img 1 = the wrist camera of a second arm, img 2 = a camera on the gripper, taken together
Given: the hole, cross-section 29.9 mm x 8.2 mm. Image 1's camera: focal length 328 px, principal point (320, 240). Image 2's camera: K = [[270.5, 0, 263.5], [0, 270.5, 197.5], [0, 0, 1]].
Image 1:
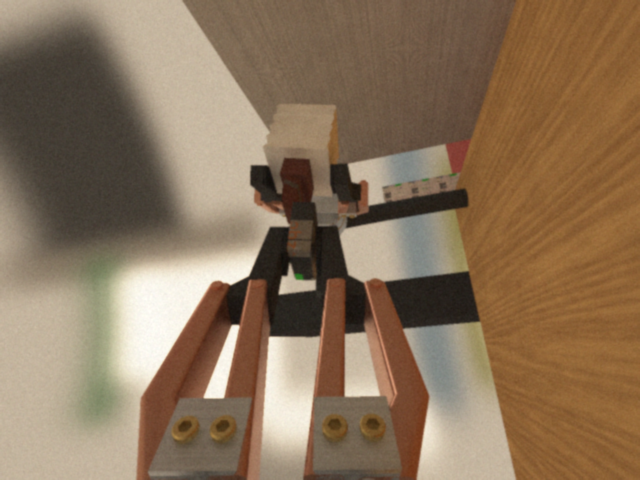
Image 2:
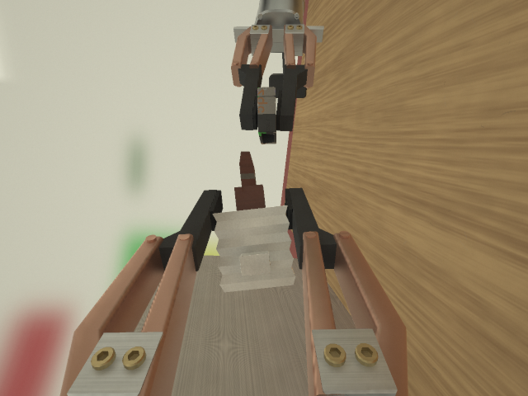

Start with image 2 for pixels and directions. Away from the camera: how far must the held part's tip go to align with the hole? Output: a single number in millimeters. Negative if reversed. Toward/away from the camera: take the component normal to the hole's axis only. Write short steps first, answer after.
Image 2: leading end at (246, 154), hole at (268, 138)
Image 1: leading end at (289, 216), hole at (307, 219)
Let g be the gap along the axis, d the offset away from image 2's camera, and s the offset to the right in image 2
s ≈ -14.7 mm
In image 2 it looks 9.3 mm out along the axis: 0.97 g + 0.24 d + 0.01 s = 9.3
In image 1 it looks 1.2 mm out along the axis: 0.83 g + 0.55 d + 0.12 s = 1.2
Solving: g = 13.4 mm, d = -14.9 mm
So: 14.9
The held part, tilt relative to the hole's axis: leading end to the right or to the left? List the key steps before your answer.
Leading end at (246, 154)
50 mm back along its center line: (254, 231)
If it were straight, that would be at (247, 232)
The difference has a component of 7.0 px to the right
At about 1.58 px/mm, that's 7.0 / 1.58 = 4.4 mm
Its back end leans asin(4.4 / 50) = 5° that way, so its leading end points to the left
So: Left
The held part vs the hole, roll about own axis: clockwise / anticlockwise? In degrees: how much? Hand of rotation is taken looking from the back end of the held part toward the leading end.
2 deg clockwise
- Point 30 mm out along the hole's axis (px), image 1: (311, 178)
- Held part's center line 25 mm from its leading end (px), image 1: (296, 185)
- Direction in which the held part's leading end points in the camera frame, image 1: [-0.15, 0.85, -0.50]
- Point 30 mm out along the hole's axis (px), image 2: (268, 181)
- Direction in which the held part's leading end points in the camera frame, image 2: [-0.11, -0.99, 0.03]
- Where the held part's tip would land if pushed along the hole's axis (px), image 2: (245, 133)
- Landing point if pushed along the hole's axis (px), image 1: (286, 234)
